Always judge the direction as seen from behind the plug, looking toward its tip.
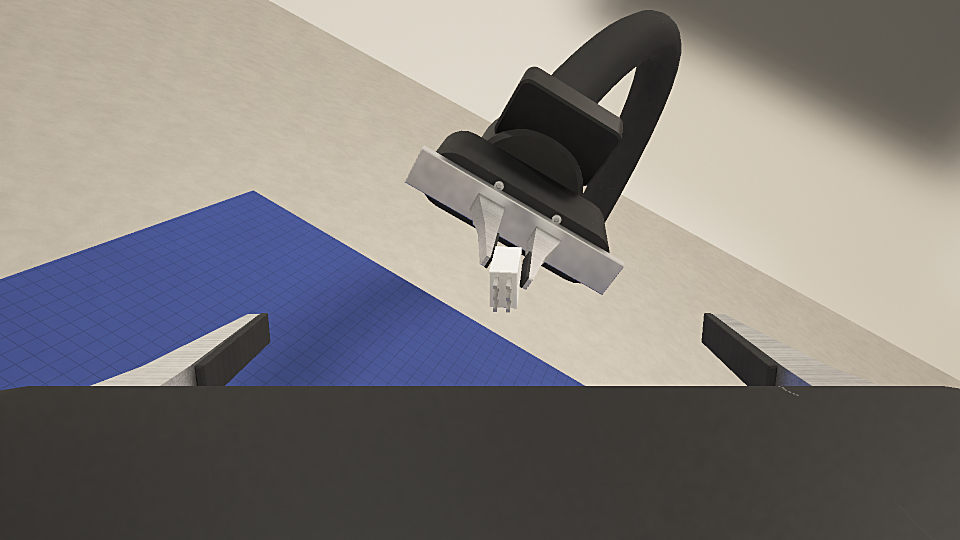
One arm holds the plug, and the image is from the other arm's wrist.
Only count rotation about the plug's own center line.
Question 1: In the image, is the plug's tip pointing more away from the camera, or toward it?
toward
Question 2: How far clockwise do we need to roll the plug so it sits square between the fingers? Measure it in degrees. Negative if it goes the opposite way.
-30
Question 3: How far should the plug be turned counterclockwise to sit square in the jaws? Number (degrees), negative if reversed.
+30
